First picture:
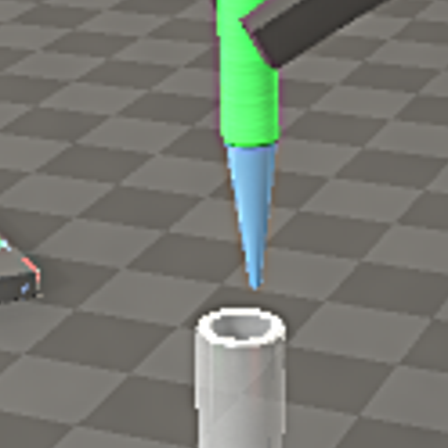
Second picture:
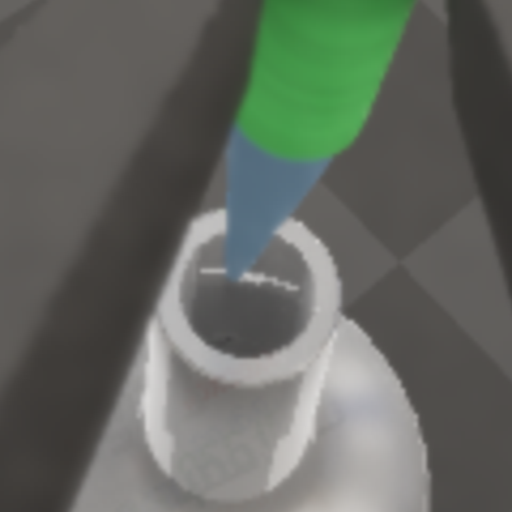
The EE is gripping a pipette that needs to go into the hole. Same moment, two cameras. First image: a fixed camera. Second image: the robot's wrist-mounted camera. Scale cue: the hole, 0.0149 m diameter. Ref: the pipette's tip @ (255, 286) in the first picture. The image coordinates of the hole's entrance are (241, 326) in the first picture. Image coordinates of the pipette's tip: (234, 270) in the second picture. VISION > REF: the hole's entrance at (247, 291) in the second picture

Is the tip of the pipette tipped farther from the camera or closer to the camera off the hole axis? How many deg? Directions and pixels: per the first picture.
5° closer

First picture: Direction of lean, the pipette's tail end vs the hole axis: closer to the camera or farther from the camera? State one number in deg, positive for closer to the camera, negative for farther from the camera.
-5

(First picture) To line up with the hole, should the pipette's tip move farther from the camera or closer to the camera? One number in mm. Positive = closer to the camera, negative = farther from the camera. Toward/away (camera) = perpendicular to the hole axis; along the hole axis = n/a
-0.7

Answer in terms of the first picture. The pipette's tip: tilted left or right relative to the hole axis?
Right

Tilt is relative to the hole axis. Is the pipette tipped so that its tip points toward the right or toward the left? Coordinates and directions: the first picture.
Its tip points toward the right.

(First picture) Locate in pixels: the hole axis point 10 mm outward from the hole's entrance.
(241, 287)

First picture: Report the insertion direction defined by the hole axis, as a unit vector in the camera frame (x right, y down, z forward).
[0.02, 0.87, 0.50]

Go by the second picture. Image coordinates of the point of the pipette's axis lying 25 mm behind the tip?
(276, 152)

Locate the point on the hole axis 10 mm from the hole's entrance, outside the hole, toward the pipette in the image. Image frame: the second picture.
(254, 249)

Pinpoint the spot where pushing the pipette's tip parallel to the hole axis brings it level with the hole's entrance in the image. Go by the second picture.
(228, 314)

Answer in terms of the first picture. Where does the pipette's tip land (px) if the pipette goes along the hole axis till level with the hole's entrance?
(255, 327)

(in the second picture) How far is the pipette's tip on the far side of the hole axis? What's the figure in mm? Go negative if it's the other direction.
-2.9

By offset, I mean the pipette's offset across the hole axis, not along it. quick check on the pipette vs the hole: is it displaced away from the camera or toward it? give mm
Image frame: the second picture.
toward the camera, 2.9 mm
